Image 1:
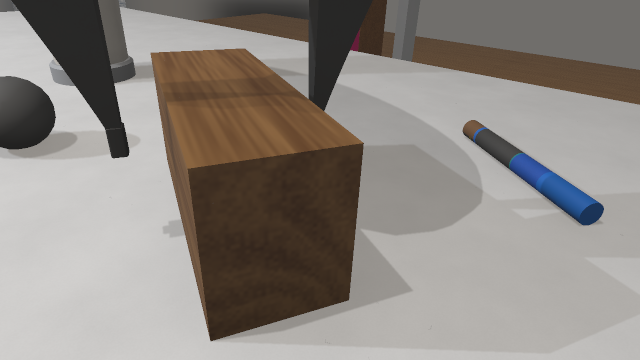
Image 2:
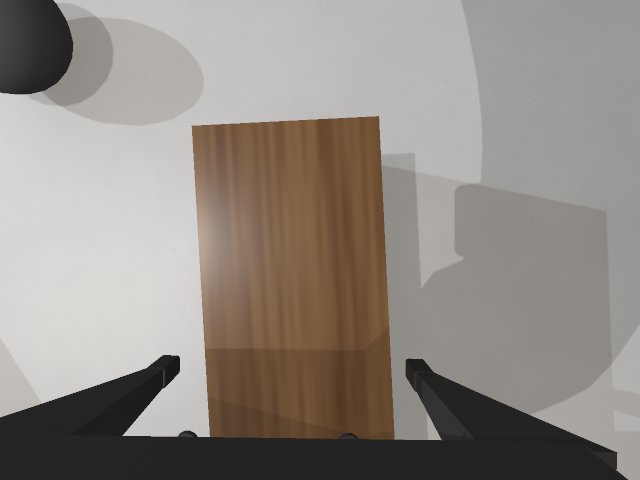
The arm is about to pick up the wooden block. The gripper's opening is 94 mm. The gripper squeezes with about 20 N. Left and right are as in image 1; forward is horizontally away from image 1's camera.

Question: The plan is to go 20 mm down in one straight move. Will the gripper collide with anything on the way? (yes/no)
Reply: no
